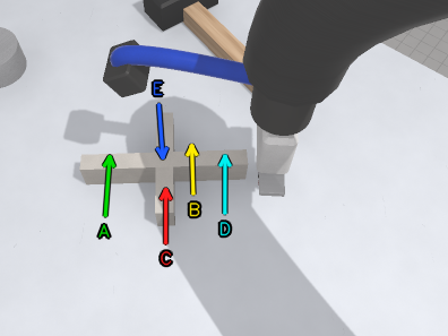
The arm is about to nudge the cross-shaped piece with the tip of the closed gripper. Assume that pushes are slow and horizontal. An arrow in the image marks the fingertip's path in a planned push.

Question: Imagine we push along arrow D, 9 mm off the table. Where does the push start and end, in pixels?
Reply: From [224, 213] to [225, 156]

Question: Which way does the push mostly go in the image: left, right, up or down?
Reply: up

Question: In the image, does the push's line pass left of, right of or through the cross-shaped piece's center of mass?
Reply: Right of it

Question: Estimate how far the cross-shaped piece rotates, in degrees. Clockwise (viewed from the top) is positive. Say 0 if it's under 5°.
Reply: -22
